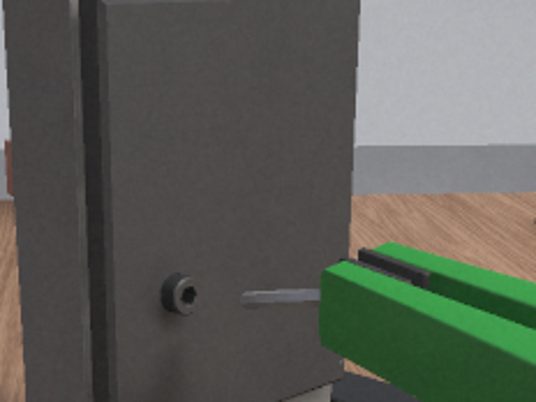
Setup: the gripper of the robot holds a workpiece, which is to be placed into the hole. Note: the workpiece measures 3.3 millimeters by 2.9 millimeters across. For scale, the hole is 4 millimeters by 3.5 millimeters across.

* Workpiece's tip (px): (245, 300)
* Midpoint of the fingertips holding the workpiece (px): (348, 290)
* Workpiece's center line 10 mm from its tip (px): (283, 299)
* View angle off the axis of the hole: 45°
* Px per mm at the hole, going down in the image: 5.3
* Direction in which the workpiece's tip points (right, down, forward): [-0.69, -0.03, 0.72]
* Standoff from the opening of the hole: 11.9 mm
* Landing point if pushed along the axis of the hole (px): (201, 287)
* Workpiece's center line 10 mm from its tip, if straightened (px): (284, 312)
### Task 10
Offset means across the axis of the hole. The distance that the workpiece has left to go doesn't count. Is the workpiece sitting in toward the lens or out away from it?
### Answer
out
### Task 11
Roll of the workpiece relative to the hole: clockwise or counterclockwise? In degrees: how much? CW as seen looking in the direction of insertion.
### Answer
Unclear from this view: probably between 9° clockwise and 35° counterclockwise. A closer look or another angle would help.
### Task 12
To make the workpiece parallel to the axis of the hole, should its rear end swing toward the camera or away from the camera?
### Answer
Away
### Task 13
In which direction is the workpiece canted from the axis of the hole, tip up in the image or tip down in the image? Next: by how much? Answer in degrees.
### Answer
13° down
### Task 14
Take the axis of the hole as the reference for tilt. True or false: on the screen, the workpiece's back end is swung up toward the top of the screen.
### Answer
True
